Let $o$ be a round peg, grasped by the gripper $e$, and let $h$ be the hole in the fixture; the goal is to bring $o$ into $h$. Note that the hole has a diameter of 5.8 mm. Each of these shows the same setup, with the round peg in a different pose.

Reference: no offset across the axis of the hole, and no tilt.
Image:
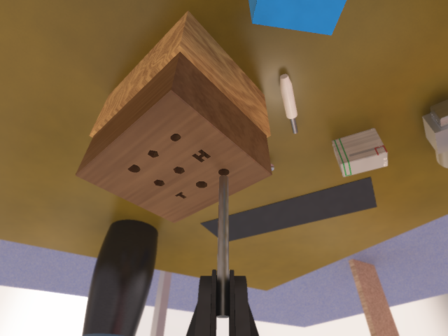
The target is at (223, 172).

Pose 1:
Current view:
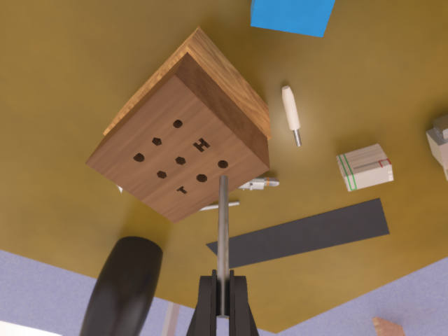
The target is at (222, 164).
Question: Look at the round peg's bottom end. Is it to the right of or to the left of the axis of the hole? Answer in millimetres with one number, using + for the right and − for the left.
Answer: +1.3
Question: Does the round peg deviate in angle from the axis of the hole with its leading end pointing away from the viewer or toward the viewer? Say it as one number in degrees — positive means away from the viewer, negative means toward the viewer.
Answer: -8.8
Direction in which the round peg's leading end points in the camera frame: [0.01, -0.76, 0.65]
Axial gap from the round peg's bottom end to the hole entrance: 10.8 mm

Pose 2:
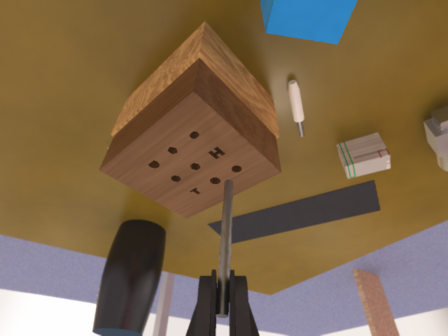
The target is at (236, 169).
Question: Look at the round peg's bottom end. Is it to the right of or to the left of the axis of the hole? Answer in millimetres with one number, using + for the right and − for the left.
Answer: -4.1
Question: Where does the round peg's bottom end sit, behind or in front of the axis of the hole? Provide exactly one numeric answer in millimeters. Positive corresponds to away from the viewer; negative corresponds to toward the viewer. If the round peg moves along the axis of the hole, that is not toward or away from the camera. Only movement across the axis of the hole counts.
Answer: -3.3
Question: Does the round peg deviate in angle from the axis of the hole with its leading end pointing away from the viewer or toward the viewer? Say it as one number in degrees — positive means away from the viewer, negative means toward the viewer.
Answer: +2.6
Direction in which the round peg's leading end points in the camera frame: [0.05, -0.71, 0.70]
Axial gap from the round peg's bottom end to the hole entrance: 12.4 mm

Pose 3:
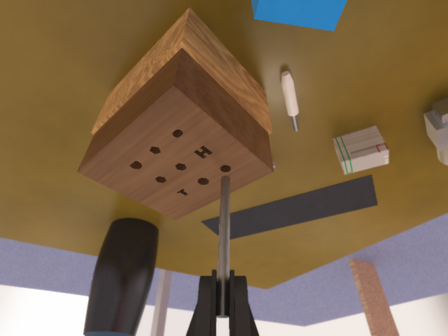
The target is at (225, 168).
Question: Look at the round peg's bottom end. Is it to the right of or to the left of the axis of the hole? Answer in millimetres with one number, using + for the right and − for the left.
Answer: 0.0
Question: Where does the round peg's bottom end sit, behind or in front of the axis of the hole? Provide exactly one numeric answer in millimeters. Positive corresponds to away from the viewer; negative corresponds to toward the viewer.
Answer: +1.5
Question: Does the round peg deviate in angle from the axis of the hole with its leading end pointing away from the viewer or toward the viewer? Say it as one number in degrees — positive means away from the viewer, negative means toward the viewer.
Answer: +0.5
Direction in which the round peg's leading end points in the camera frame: [0.02, -0.76, 0.65]
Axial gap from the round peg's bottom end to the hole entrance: 5.2 mm

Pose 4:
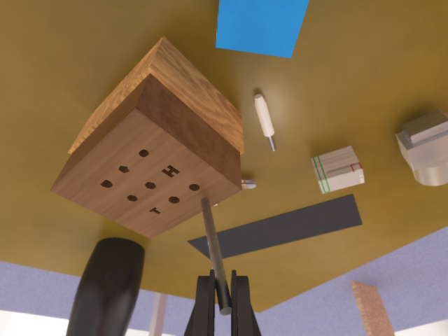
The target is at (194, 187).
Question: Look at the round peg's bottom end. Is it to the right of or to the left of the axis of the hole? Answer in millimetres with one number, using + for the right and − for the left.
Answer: +6.3
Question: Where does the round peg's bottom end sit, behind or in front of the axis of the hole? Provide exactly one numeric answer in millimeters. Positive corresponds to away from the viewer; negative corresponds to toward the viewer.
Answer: +7.4
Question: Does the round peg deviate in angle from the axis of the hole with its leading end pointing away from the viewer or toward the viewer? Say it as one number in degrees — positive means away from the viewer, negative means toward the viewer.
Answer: +15.8
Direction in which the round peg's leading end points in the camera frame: [-0.18, -0.50, 0.85]
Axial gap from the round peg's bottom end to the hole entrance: 2.7 mm

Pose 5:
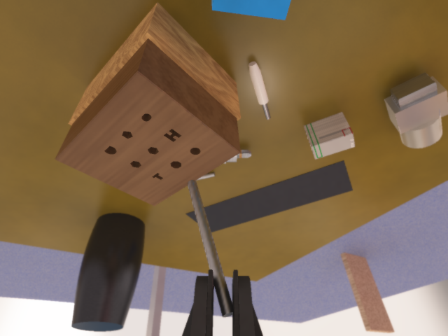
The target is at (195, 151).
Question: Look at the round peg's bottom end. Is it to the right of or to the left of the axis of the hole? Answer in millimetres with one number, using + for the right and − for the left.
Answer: -1.1
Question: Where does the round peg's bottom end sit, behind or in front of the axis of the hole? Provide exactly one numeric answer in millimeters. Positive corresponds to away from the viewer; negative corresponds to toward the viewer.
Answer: +1.3
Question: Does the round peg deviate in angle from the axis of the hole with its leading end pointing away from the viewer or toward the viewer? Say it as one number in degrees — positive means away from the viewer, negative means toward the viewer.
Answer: +3.3
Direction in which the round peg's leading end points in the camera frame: [-0.29, -0.71, 0.64]
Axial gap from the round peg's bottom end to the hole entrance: 21.4 mm

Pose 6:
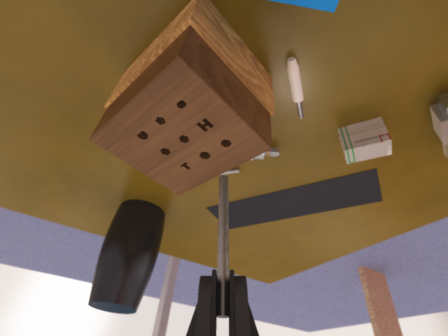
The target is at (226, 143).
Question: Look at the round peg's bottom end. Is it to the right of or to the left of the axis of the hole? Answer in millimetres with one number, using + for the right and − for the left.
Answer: +0.7
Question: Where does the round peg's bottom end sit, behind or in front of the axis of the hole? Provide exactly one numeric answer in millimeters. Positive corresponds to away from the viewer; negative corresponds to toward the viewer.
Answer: +4.3
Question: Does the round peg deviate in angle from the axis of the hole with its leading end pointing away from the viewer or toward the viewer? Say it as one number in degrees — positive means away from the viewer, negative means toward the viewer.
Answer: +0.5
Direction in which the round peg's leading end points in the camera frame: [0.01, -0.76, 0.65]
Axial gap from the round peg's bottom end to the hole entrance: 20.8 mm

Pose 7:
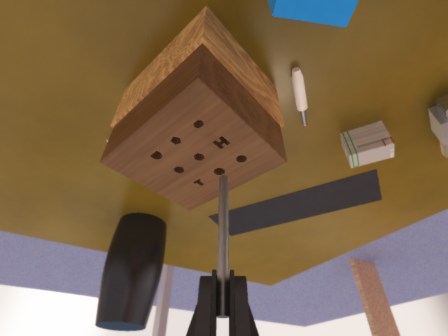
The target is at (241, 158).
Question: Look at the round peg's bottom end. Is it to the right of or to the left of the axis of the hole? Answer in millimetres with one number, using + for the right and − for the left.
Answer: -9.6
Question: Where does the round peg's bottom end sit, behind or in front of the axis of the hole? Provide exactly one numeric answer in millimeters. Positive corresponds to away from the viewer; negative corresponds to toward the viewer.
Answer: -1.2
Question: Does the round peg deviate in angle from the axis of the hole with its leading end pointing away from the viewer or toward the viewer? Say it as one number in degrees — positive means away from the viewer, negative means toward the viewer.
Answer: 0.0
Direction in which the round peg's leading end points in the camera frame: [0.01, -0.76, 0.65]
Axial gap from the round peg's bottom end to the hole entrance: 13.9 mm
